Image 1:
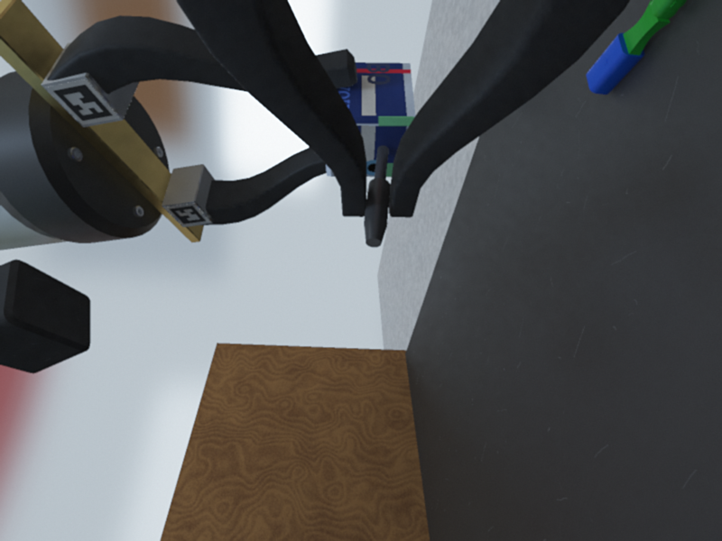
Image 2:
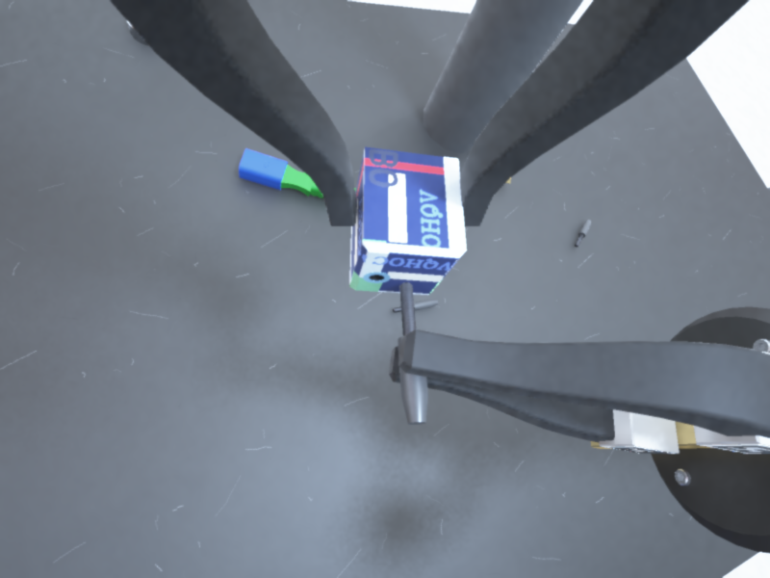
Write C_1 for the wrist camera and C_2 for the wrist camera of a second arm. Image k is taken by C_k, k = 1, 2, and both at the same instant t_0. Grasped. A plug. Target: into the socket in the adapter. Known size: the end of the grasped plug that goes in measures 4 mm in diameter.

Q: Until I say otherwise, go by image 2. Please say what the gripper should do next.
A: Tilt the plug's tail end 3 degrees left and 5 degrees away from the camera, pivoting on its tip. Shift the plug 8.9 mm left and 4.9 mm toward the camera. Then slide it straight in.
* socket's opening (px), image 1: (373, 167)
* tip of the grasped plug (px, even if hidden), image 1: (383, 148)
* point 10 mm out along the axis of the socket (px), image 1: (374, 187)
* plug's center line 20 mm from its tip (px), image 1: (378, 190)
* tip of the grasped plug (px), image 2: (405, 284)
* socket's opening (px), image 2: (376, 277)
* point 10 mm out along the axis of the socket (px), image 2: (376, 309)
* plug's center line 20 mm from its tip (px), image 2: (410, 345)
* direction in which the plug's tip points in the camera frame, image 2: [-0.05, -0.89, 0.45]
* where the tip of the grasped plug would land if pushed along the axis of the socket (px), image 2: (405, 283)
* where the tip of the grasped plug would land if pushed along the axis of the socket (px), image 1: (383, 148)
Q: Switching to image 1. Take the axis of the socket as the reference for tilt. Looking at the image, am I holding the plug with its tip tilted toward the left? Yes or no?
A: No
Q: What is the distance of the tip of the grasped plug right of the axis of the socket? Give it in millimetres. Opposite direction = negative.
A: 3.7
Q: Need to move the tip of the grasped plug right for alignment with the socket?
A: no
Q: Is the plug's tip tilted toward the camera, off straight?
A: No.
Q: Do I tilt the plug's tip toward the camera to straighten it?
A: Yes.
